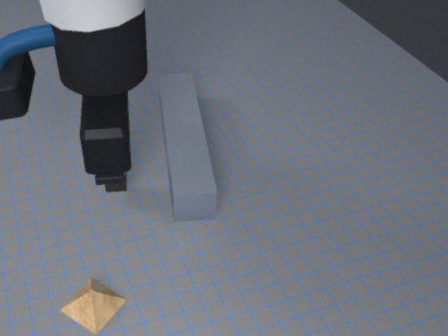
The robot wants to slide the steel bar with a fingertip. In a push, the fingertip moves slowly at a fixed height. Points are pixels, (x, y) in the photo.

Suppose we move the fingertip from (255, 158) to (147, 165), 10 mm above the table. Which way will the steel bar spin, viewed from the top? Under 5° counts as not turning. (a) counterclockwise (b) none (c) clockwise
c
